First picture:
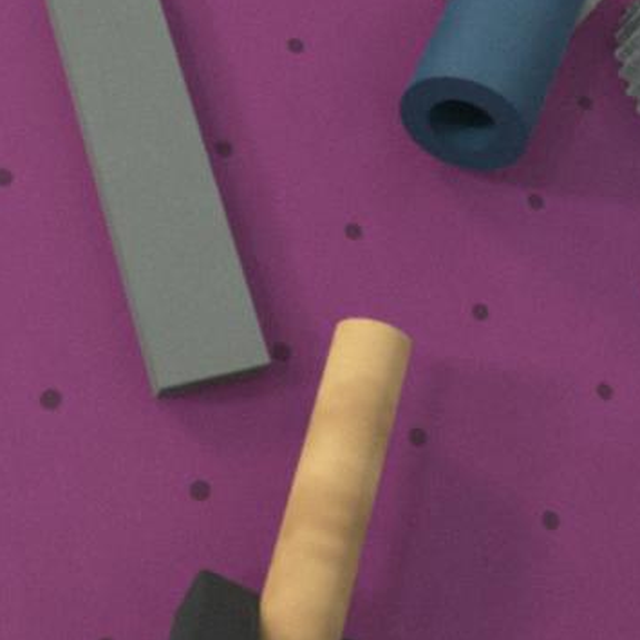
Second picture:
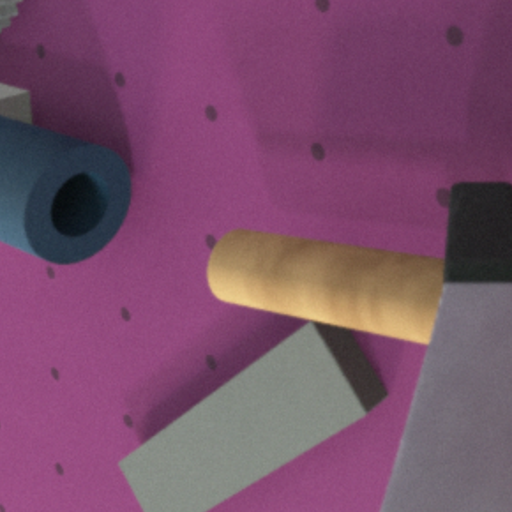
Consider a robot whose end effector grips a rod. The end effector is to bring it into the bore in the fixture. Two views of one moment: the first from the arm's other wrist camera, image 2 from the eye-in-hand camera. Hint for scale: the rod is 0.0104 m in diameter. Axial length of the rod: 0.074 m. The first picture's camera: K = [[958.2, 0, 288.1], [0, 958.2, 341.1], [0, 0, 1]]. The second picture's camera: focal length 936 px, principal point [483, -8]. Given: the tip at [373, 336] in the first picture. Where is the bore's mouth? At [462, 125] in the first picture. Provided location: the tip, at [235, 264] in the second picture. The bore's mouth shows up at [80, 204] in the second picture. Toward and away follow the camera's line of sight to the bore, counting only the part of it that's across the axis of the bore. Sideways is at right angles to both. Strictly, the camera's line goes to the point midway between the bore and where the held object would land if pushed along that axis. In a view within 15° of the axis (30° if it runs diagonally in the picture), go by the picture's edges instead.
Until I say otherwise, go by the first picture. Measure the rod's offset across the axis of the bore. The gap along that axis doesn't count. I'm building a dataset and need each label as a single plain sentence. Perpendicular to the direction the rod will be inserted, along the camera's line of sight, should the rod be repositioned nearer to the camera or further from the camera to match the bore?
It should be repositioned further from the camera.
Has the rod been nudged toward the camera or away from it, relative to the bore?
Toward it
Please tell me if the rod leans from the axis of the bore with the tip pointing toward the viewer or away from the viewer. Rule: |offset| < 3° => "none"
none
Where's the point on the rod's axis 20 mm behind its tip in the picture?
[337, 476]
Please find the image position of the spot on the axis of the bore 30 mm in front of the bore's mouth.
[391, 286]
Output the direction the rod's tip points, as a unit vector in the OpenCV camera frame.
[0.26, -0.89, 0.37]
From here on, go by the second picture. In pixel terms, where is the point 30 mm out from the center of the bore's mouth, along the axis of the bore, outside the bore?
[201, 248]
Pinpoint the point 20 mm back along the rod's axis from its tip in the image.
[337, 283]
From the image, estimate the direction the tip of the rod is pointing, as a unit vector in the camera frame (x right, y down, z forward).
[-0.83, 0.04, 0.55]
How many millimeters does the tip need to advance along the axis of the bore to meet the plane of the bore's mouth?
39 mm
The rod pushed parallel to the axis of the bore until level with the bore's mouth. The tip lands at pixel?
[74, 205]
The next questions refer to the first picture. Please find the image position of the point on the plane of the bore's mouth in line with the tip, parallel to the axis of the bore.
[467, 122]
